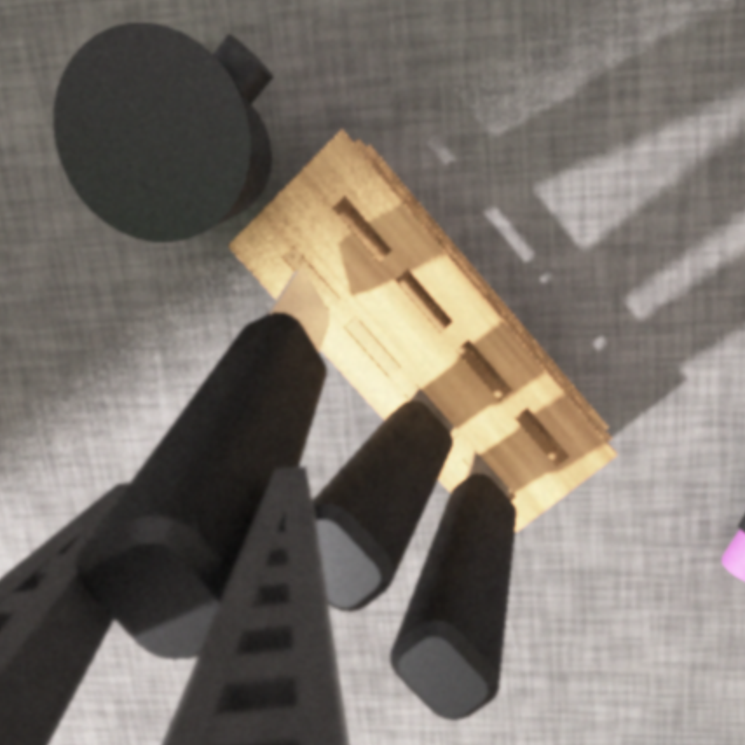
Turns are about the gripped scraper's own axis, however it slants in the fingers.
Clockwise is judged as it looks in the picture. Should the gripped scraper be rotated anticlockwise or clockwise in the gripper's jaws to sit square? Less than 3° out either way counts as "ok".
clockwise
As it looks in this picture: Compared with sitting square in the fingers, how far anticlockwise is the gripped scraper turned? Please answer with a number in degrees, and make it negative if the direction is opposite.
21
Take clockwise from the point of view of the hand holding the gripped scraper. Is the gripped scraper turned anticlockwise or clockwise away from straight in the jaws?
anticlockwise
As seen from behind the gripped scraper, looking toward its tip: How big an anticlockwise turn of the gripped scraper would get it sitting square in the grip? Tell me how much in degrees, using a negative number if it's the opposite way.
-21
